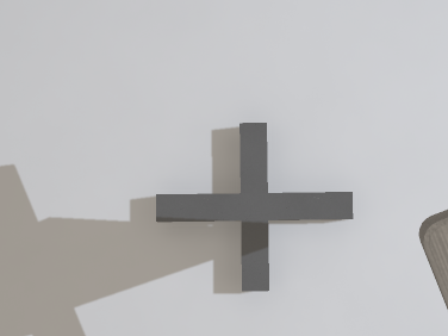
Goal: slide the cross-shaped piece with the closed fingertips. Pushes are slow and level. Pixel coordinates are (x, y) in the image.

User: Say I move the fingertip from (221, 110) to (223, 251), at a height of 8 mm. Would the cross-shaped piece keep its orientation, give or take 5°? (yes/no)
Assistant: no
